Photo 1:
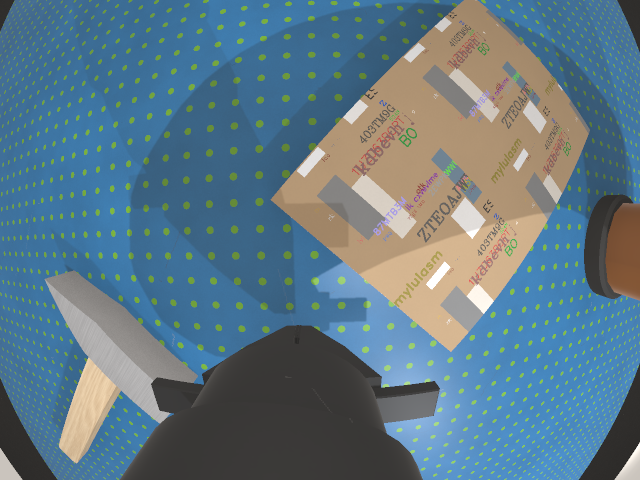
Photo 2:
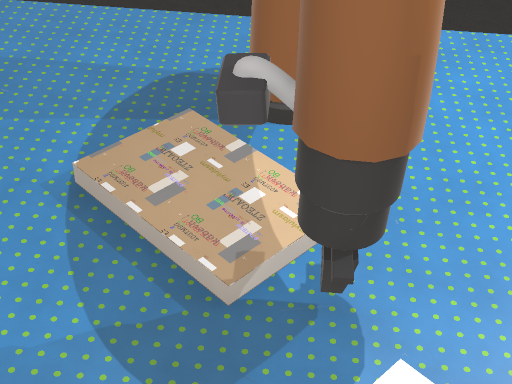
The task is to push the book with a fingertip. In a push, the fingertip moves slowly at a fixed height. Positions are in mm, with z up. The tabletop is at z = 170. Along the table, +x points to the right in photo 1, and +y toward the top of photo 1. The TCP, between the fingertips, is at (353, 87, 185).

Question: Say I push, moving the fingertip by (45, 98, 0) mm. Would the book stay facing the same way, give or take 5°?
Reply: No

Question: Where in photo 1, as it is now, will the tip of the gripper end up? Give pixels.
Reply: (387, 147)

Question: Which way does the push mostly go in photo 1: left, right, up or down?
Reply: up

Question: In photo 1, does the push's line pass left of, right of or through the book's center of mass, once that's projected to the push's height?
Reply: Left of it

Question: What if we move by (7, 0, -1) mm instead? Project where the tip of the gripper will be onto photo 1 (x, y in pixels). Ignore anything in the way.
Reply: (312, 336)
